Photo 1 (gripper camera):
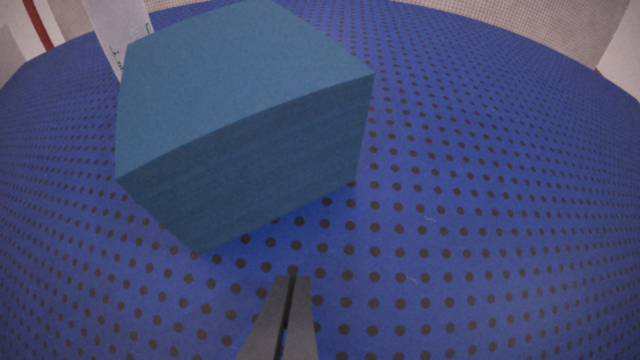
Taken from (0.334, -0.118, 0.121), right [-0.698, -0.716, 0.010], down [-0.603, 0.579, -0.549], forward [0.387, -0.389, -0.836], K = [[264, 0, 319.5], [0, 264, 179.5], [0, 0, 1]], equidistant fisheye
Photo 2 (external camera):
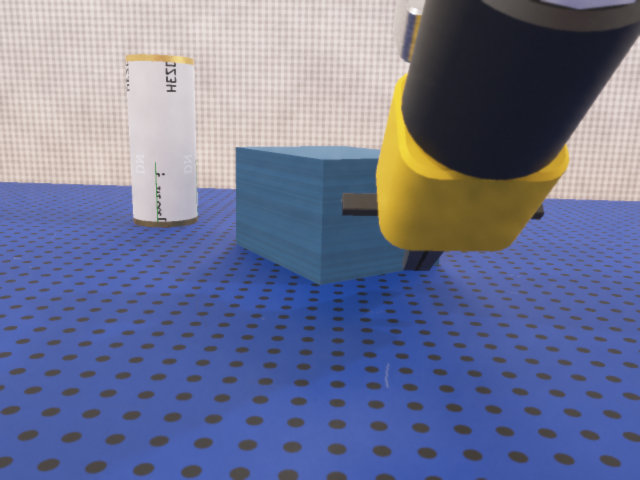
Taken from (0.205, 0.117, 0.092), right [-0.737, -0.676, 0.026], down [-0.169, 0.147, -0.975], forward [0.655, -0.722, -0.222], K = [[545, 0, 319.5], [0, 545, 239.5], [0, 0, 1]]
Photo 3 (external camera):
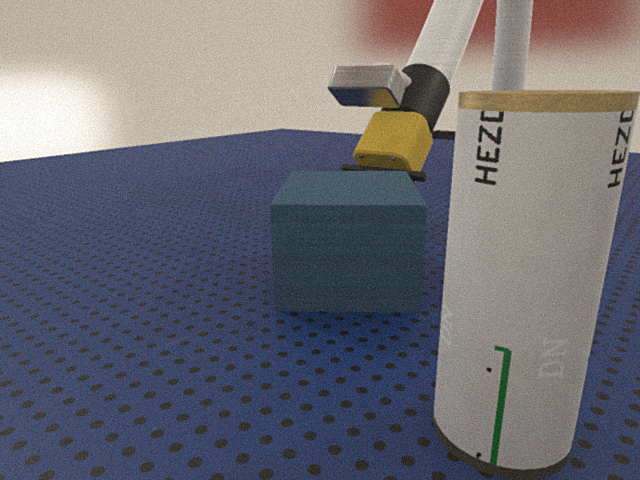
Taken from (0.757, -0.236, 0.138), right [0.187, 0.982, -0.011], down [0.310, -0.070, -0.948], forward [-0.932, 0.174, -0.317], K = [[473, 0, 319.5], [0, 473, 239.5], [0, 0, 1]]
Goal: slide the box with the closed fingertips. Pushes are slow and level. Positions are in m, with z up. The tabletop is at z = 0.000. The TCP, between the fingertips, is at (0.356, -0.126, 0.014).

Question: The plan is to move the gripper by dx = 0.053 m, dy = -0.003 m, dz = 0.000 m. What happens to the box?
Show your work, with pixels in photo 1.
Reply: The push goes from (293, 279) to (227, 192).
In photo 1, it goes mostly up.
The center of mass is at (228, 103). Projected to the push's height, it's at (236, 129).
The push's line passes left of the center of mass.
Pushing up, left of the center of mass, turns it clockwise.
Answer: It slides, and turns clockwise by about 10° (seen from above).

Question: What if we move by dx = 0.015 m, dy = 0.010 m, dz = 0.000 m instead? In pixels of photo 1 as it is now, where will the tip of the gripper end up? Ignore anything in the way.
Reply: (252, 268)

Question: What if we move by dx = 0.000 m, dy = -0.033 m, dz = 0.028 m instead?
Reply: (359, 196)
